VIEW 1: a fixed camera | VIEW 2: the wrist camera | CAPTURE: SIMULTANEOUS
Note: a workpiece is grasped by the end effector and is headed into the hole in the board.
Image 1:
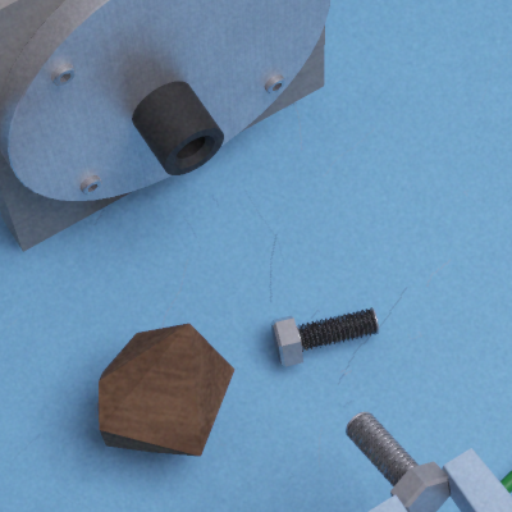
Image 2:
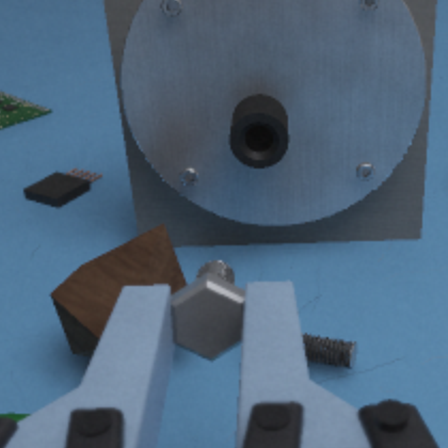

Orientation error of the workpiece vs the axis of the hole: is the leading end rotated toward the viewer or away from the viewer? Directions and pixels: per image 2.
away

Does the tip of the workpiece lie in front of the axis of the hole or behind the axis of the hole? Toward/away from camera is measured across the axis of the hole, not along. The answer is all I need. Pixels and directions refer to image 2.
in front

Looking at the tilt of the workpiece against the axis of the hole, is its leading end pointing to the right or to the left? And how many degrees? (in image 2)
0°
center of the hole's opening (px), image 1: (194,152)
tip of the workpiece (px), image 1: (358,423)
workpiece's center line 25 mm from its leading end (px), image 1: (421,492)
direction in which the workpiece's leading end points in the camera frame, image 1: [-0.55, -0.60, 0.59]
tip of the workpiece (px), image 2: (215,278)
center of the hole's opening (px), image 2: (259,141)
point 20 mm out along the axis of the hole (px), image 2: (257,168)
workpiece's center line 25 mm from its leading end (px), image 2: (209,317)
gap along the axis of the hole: 87.0 mm
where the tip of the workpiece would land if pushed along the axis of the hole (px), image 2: (236,121)
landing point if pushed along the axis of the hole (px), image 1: (170,151)

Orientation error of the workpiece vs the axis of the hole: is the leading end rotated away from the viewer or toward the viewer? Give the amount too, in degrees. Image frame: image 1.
away, 16°
